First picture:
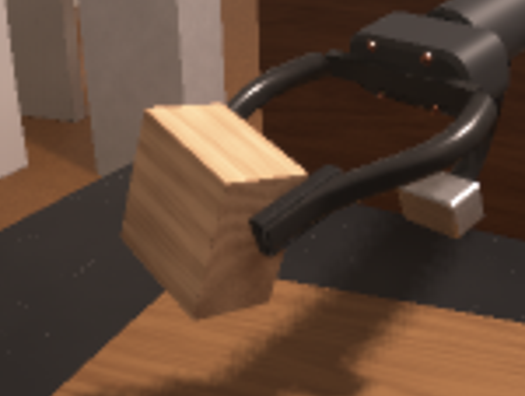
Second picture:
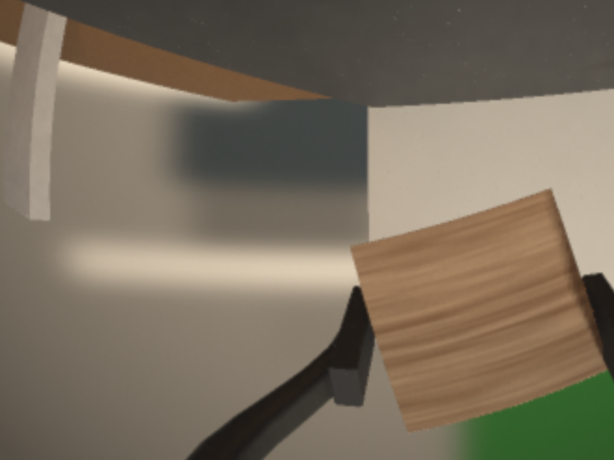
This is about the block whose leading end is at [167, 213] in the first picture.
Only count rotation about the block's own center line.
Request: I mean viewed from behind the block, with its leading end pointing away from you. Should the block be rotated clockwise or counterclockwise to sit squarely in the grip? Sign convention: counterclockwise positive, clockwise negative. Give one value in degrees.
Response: -15
